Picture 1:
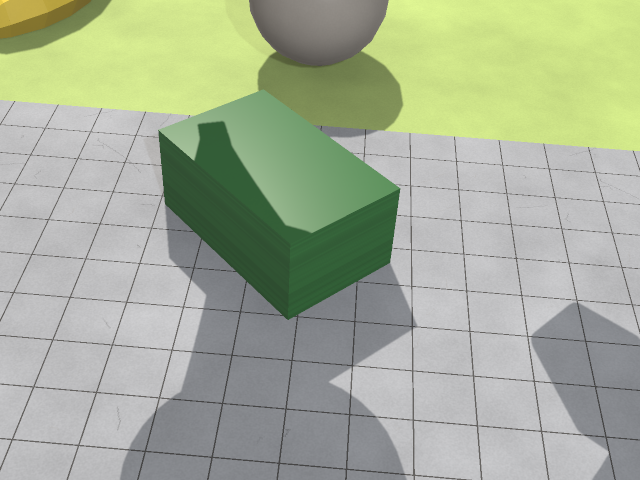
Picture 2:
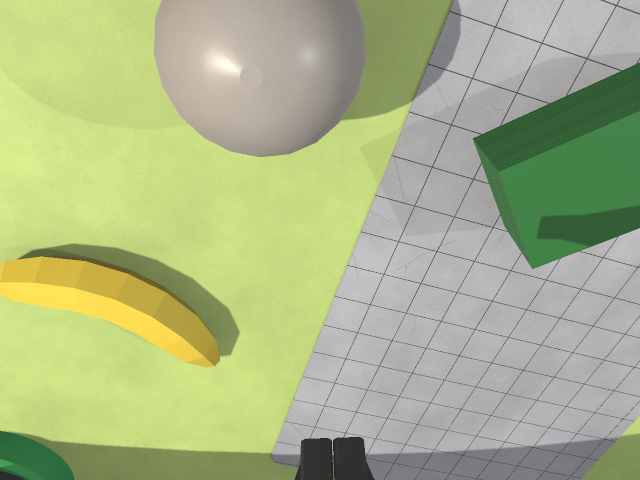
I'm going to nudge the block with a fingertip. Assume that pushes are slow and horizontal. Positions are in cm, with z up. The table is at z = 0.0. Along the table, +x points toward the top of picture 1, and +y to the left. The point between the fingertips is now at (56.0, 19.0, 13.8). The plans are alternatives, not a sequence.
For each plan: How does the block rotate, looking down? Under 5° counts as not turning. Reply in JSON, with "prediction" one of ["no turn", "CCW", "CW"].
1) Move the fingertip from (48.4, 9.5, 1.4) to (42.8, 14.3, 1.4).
{"prediction": "CW"}
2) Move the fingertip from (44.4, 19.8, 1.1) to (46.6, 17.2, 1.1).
{"prediction": "CW"}
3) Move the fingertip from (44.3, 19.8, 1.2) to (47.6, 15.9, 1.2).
{"prediction": "CW"}
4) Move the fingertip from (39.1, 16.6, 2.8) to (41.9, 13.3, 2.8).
{"prediction": "CCW"}
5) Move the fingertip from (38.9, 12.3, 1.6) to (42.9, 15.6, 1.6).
{"prediction": "CW"}
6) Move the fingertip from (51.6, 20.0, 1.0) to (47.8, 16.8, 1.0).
{"prediction": "no turn"}
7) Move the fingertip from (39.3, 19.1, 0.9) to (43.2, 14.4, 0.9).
{"prediction": "CCW"}
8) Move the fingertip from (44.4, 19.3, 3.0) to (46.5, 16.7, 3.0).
{"prediction": "CW"}
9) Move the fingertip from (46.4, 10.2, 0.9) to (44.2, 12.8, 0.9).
{"prediction": "CW"}
